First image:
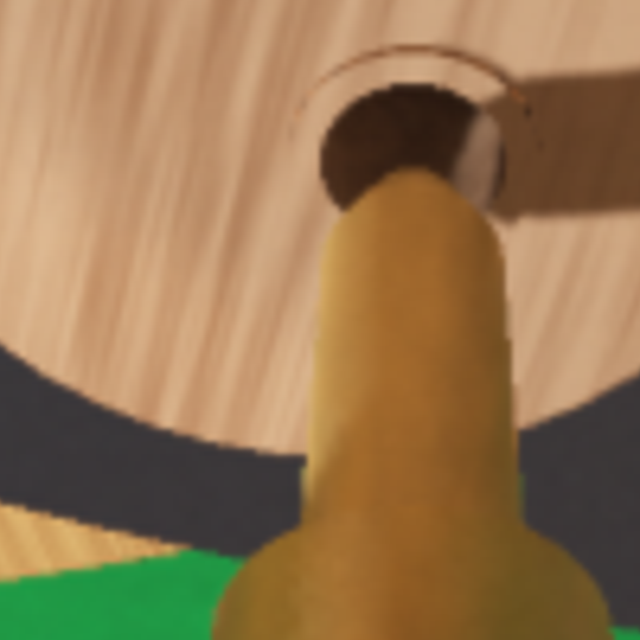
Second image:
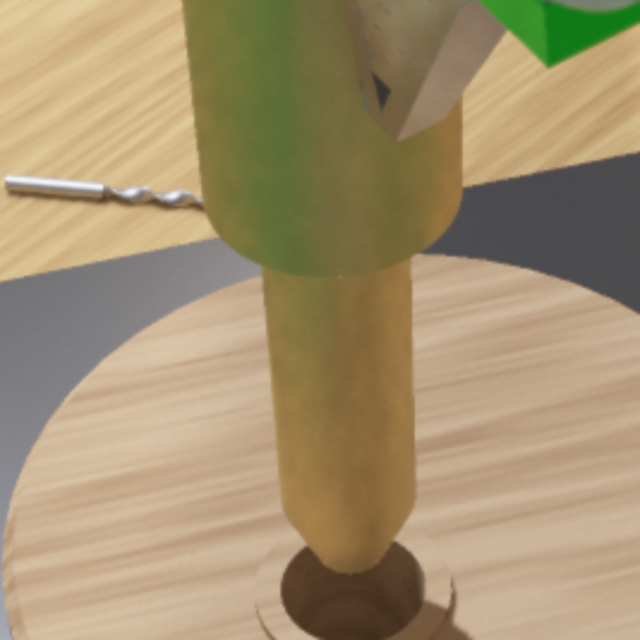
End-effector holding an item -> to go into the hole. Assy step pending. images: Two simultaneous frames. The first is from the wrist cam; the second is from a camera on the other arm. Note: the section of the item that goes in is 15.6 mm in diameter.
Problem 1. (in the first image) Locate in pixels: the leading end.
(413, 207)
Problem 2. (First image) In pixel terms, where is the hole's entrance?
(413, 164)
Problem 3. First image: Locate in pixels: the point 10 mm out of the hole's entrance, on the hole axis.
(413, 221)
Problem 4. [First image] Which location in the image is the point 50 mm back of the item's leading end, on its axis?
(412, 586)
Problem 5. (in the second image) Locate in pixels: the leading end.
(350, 546)
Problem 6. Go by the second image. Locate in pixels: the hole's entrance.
(353, 587)
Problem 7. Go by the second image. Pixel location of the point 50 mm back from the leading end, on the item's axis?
(334, 233)
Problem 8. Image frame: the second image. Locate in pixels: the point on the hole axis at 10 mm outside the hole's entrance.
(350, 533)
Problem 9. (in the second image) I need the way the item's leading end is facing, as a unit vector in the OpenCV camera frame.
[0.03, 0.70, 0.71]
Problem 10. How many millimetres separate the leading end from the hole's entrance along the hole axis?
7.6 mm
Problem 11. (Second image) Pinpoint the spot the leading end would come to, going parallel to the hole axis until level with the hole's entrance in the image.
(353, 587)
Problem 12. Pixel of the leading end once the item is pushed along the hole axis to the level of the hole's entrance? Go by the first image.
(413, 164)
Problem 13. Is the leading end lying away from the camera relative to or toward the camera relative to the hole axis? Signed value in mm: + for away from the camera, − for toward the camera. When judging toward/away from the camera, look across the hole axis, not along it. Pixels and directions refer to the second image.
0.0
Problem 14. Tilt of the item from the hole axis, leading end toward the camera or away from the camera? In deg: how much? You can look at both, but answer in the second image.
0.0°
